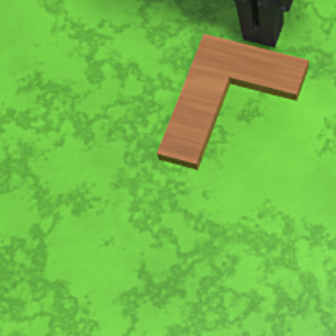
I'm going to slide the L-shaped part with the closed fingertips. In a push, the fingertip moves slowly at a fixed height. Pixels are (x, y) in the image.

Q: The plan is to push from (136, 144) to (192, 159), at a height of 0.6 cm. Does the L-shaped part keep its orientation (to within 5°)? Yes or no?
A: No

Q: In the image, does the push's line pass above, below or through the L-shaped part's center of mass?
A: Below it
